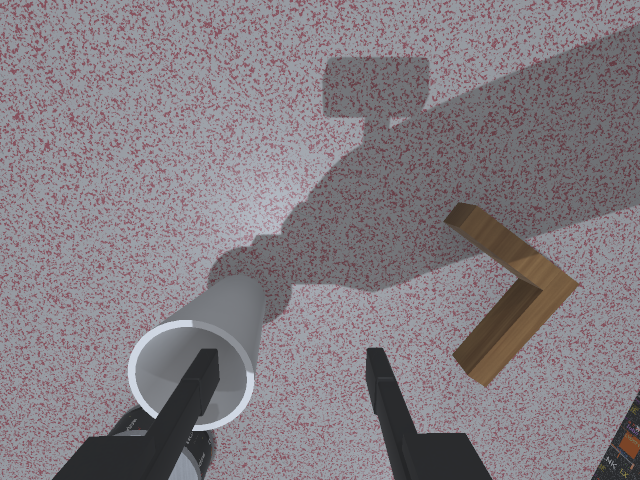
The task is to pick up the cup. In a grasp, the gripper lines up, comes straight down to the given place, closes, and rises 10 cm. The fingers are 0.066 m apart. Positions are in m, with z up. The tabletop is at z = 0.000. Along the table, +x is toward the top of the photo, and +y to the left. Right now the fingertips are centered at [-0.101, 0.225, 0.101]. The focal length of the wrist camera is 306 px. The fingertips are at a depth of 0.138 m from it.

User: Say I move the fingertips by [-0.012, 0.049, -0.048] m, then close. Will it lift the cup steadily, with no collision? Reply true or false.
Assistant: true
